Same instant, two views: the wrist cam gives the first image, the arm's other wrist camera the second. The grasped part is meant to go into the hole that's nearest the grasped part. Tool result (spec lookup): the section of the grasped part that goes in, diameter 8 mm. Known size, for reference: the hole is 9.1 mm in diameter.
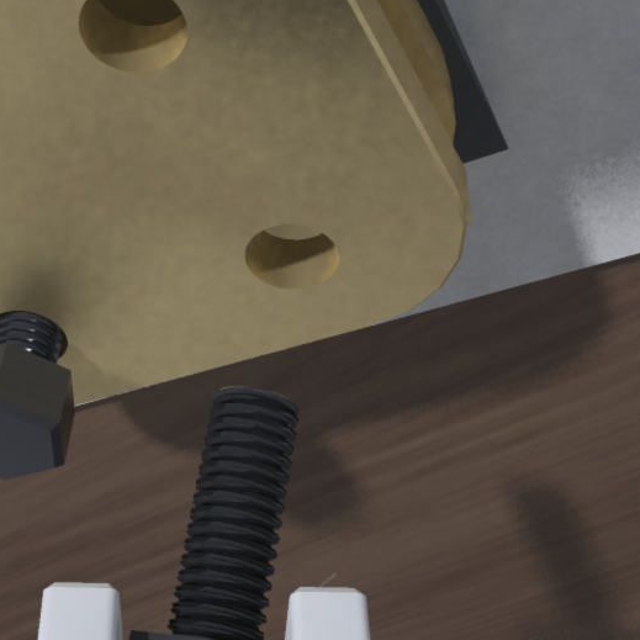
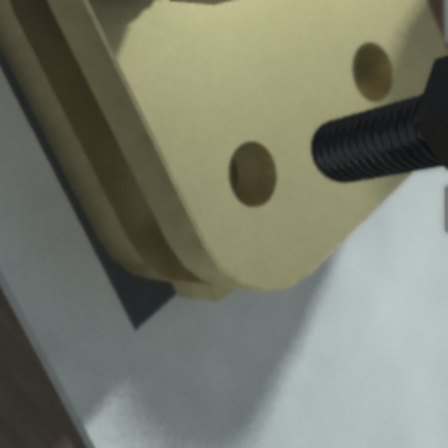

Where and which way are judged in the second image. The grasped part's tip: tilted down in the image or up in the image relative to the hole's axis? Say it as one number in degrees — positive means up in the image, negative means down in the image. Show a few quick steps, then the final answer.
Tip at x=338, y=151
10 mm back along its center line: x=397, y=138
If it were straight, that would be at x=418, y=147
The difference has a component of 9.9 px up in the image
At about 9.13 px/mm, that's 9.9 / 9.13 = 1.1 mm
Its back end leans asin(1.1 / 10) = 6° that way, so its tip points down in the image
=> -6

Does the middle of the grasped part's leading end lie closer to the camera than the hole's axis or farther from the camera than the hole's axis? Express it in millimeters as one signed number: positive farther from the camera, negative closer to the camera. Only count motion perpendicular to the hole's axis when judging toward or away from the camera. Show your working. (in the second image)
The second image: tip at x=338, y=151, hole at x=253, y=174
The first image: tip at x=256, y=402, hole at x=291, y=257
Let g be the gap along the axis, d the offset away from the second image's camera, and s the offset downward in the second image
s ≈ -2.5 mm
In the second image it looks 9.7 mm out along the axis: 0.74 g + 0.67 d + 0.01 s = 9.7
In the first image it looks 12.9 mm out along the axis: 0.73 g - 0.69 d + 0.02 s = 12.9
Solving: g = 15.4 mm, d = -2.5 mm
=> -2.5

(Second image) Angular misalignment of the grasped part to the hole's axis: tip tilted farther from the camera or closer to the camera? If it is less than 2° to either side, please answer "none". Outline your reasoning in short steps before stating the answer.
If it were straight, the grasped part would be seen about 52° from end-on
It's seen about 37° from end-on
Its back end leans 52 - 37 = 15° closer to the camera, so its tip points farther from the camera
=> Farther
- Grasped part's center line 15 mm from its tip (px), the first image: x=225, y=574
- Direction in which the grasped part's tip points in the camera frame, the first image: [0.21, -0.84, 0.51]
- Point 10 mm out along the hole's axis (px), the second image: x=316, y=172
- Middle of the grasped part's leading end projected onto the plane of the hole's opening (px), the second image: x=238, y=156
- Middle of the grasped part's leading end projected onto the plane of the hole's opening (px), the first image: x=265, y=273
